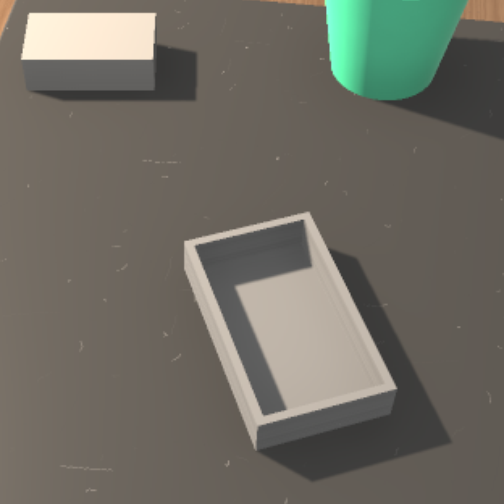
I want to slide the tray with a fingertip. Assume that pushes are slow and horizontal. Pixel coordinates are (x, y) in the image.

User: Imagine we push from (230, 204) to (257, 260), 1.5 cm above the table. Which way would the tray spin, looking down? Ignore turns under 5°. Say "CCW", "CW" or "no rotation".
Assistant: no rotation

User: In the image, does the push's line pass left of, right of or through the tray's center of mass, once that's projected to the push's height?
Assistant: Through it

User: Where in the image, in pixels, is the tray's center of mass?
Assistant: (283, 329)
